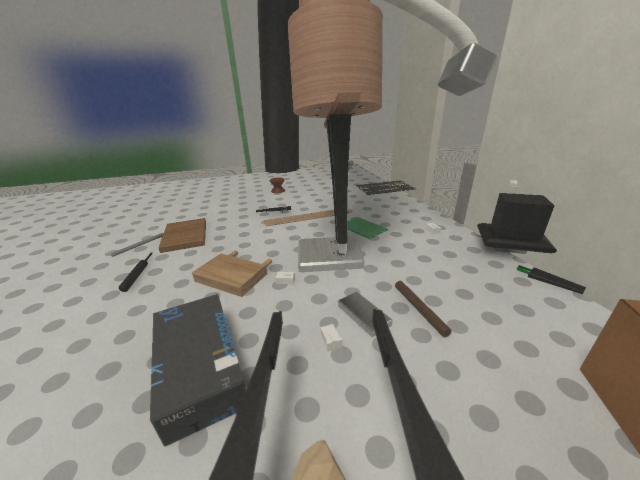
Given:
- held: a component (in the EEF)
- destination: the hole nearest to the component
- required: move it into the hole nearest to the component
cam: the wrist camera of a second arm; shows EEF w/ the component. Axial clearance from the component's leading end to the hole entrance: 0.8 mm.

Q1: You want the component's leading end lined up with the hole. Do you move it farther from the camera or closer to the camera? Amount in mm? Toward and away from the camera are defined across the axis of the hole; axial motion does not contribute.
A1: 0.2 mm closer
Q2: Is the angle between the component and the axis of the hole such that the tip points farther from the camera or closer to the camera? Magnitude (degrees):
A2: Unclear from this view: somewhere between 34° closer and 4° closer. A closer look or another angle would help.
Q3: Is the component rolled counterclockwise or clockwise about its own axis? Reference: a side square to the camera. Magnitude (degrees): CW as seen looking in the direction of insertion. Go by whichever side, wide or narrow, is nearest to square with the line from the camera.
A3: Unclear from this view: probably between 23° clockwise and 27° counterclockwise. A closer look or another angle would help.
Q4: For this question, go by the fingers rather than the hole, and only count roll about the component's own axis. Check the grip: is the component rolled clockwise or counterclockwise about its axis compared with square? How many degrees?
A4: Unclear from this view: probably between 24° clockwise and 26° counterclockwise. A closer look or another angle would help.
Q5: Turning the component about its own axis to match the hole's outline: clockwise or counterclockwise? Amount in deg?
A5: Can't tell exactly from this view: somewhere between 10° clockwise and 40° counterclockwise. A closer look or another angle would help.
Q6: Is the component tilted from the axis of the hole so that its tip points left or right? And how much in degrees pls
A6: Unclear from this view: somewhere between 22° left and 7° right. I'd look again from closer, or from another side.
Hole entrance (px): [340, 252]
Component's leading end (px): [343, 251]
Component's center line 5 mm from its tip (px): [343, 247]
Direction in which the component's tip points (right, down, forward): [0.02, 0.94, 0.33]
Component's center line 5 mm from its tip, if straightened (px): [343, 247]
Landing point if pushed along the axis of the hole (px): [343, 252]
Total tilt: 8°
